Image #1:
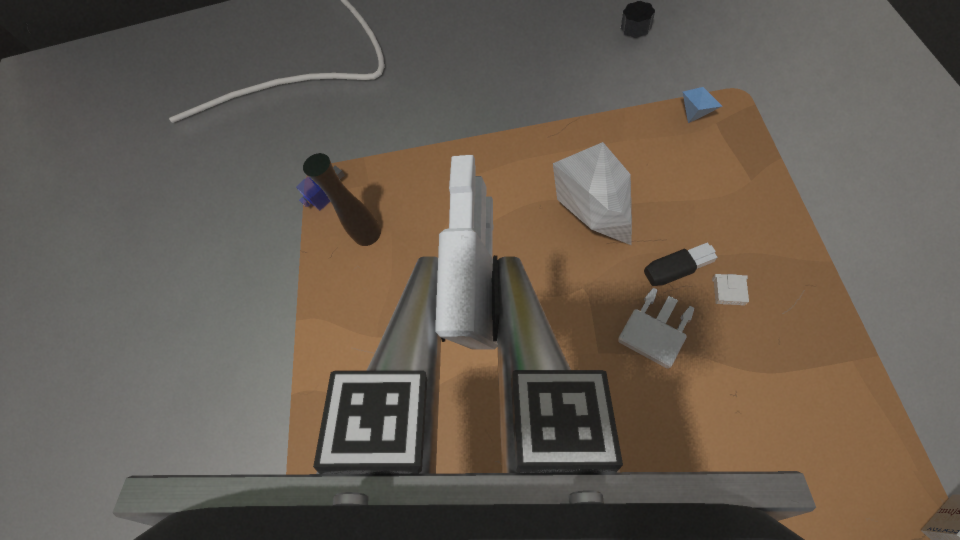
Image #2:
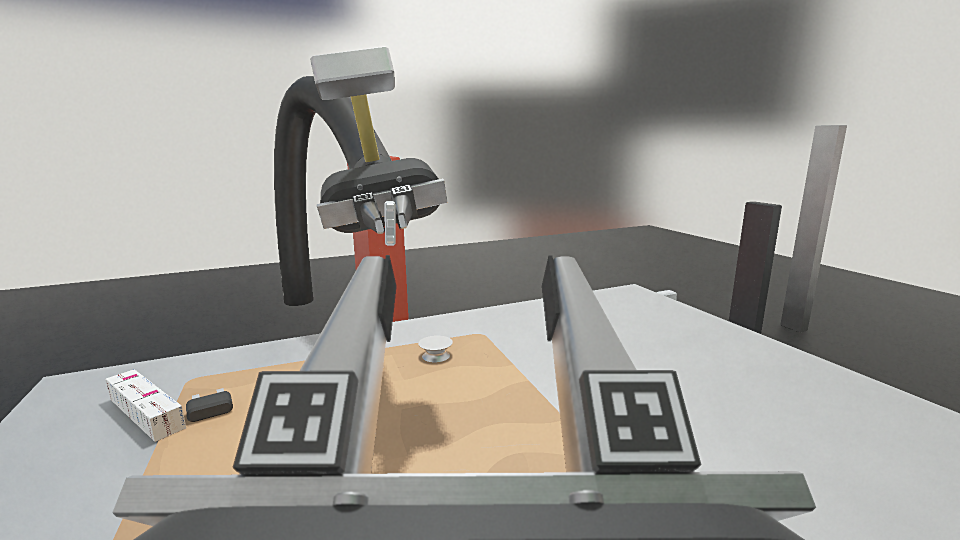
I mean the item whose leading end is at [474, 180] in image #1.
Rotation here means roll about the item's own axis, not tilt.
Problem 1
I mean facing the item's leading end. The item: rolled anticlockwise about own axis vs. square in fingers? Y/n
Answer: No
